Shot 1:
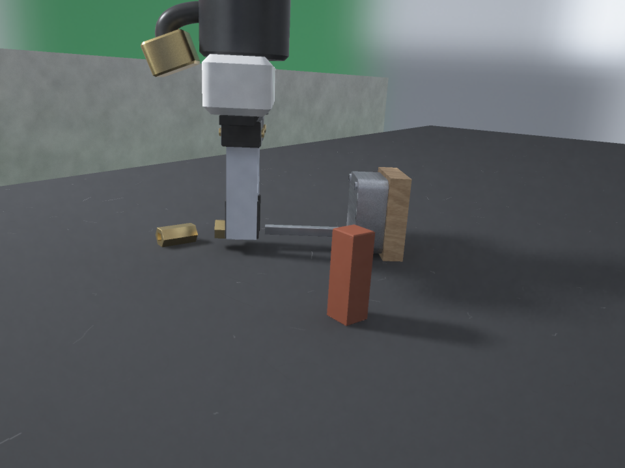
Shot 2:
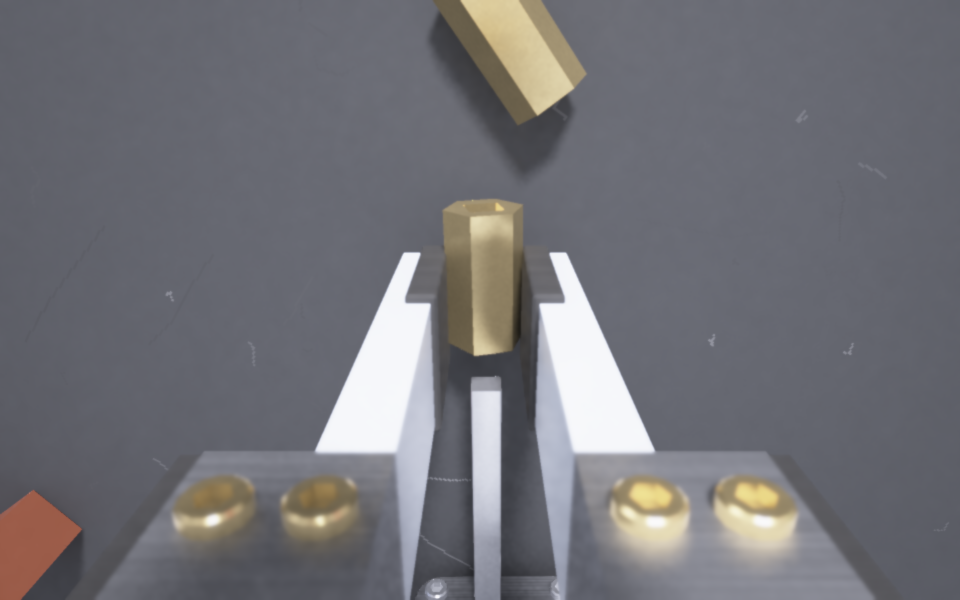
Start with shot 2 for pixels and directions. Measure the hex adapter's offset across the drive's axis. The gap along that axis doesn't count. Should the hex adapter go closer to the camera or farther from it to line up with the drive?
Closer
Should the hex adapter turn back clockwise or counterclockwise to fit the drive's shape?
clockwise
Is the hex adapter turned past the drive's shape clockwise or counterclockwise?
counterclockwise
